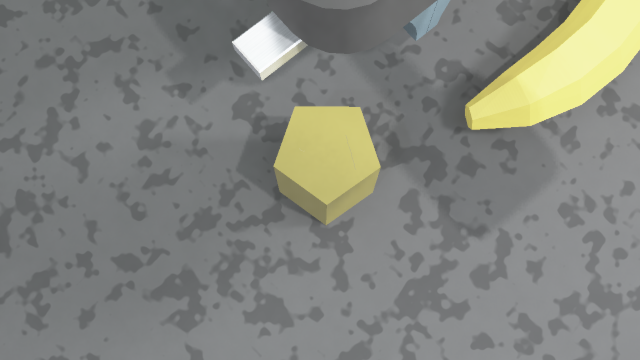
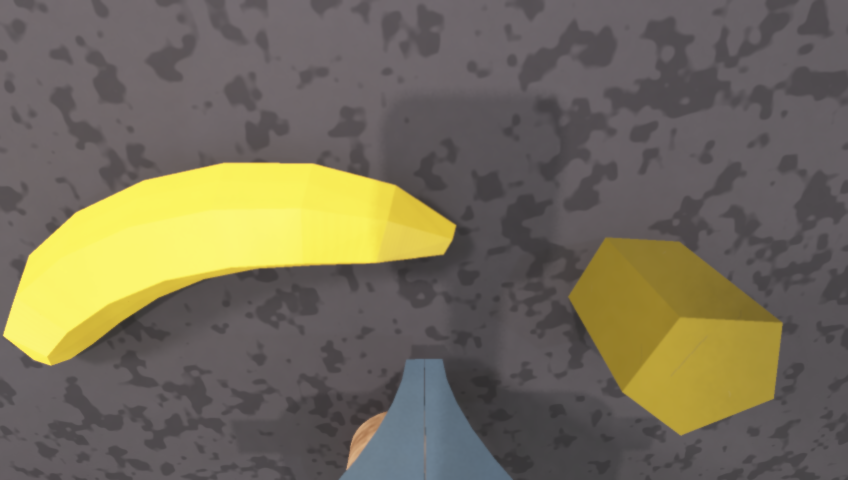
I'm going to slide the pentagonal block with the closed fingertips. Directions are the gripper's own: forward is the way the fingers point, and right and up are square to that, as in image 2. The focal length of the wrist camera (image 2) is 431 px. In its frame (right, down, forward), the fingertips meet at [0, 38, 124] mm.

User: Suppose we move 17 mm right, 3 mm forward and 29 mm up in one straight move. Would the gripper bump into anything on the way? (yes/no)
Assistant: no
